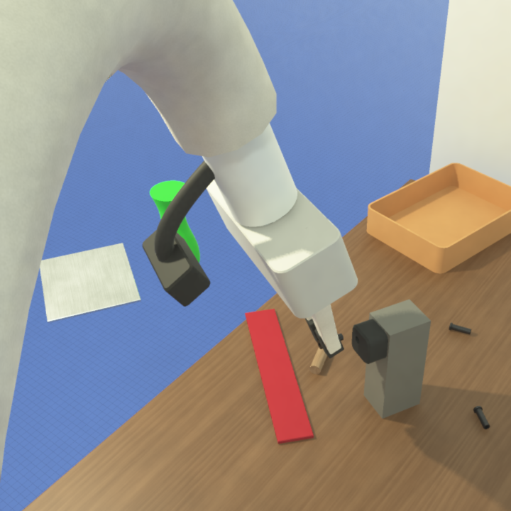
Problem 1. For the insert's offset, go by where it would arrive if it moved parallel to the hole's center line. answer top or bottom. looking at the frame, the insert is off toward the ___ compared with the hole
top

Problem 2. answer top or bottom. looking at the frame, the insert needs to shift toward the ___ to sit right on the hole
bottom

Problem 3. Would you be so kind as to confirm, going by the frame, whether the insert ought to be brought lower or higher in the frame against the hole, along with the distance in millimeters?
Lower, 7.2 mm
